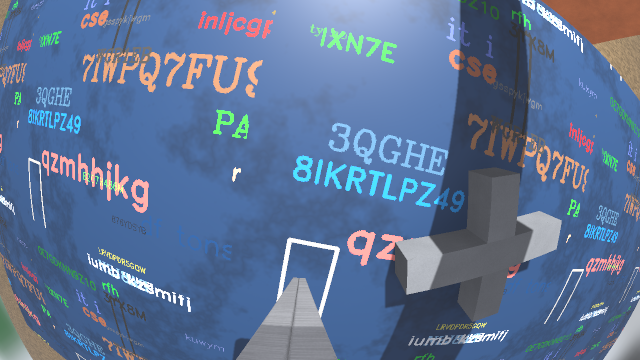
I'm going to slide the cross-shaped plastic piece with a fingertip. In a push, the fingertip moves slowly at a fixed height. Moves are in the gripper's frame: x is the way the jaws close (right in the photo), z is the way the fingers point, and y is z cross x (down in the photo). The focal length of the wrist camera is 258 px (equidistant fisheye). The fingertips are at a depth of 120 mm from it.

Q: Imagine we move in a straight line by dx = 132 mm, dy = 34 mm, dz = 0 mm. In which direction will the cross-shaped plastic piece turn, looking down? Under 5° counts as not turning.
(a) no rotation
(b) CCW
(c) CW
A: b

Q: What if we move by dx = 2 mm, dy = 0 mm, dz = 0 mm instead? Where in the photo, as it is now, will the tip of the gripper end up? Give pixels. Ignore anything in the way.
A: [303, 287]

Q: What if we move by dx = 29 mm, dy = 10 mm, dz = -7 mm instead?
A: [358, 309]

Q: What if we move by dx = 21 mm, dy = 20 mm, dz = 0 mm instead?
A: [340, 316]

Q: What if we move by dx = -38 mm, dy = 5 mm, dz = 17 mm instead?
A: [236, 275]

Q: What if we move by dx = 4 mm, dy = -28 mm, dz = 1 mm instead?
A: [305, 234]
